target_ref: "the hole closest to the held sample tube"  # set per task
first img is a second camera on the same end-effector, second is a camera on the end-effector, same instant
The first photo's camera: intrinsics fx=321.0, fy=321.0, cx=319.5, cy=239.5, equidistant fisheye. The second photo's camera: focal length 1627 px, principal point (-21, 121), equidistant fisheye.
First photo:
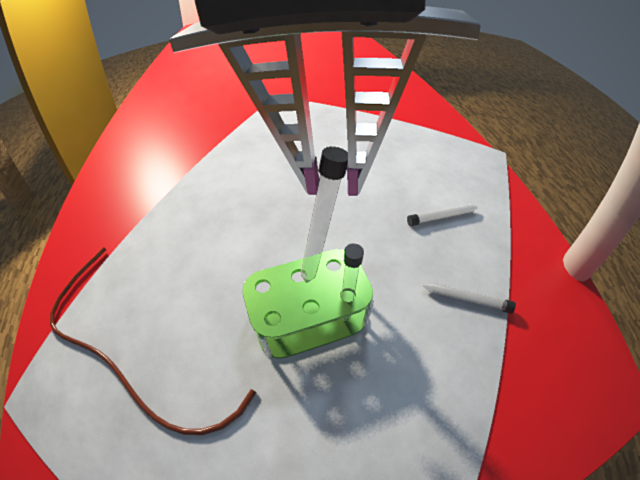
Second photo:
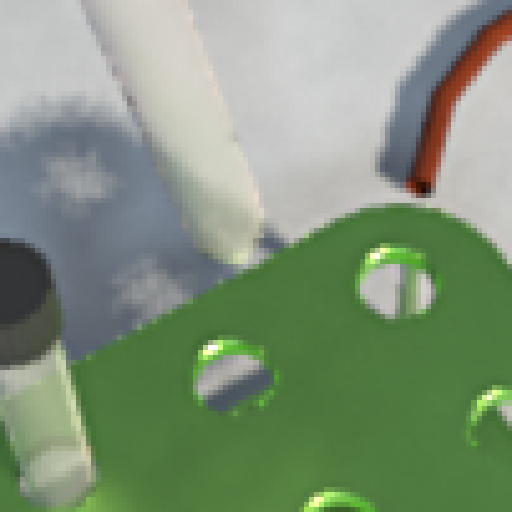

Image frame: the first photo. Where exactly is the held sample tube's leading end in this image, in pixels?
(306, 281)

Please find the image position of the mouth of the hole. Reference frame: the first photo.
(311, 306)

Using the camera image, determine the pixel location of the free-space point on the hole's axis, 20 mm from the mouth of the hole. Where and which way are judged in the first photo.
(310, 293)

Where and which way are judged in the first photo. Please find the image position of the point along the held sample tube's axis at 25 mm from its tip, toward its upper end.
(312, 258)

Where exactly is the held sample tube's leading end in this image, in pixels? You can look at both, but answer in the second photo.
(239, 255)

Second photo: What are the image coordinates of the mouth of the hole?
(233, 376)

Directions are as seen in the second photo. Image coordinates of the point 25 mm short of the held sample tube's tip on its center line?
(199, 159)

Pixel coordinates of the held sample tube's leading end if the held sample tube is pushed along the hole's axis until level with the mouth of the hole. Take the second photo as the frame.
(247, 377)

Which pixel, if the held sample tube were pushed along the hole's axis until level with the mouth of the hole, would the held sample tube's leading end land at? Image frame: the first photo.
(308, 306)

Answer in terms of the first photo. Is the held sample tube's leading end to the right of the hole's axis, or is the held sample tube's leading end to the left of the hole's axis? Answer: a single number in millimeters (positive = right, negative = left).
-2

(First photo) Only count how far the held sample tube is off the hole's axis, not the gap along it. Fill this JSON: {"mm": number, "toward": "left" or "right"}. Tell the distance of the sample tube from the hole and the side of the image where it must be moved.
{"mm": 2, "toward": "right"}

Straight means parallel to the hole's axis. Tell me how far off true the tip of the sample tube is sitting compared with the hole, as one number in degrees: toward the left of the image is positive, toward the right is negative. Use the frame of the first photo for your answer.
9°

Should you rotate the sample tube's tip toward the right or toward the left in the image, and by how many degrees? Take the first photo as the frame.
Toward the right, 9°

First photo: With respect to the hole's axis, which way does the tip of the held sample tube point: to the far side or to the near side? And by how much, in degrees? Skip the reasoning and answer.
near side, 1°

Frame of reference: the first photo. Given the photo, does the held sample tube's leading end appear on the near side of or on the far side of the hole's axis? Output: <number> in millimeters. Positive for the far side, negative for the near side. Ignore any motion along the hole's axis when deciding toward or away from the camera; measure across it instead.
1

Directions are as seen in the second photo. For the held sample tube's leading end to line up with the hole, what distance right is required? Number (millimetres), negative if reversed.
-2
